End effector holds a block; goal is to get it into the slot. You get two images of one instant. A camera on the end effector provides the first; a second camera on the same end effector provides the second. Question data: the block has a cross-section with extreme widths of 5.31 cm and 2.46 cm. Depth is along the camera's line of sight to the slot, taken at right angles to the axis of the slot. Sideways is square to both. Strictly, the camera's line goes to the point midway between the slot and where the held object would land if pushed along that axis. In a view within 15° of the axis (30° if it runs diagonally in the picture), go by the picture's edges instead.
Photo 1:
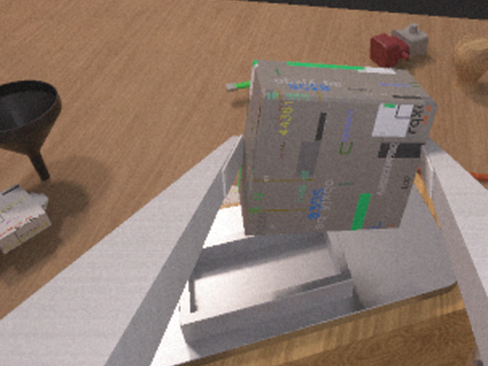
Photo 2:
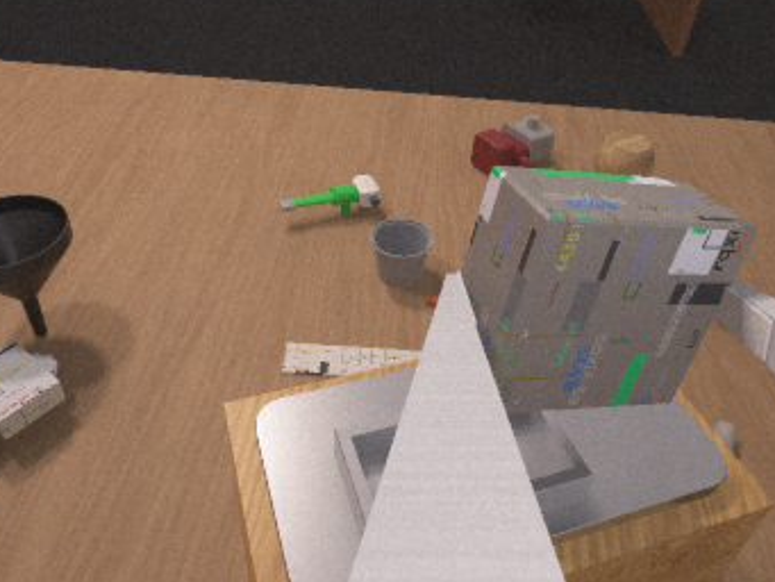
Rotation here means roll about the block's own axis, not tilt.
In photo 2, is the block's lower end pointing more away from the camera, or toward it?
away
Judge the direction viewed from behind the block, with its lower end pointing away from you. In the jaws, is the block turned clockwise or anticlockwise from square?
anticlockwise
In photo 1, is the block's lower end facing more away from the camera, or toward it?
away
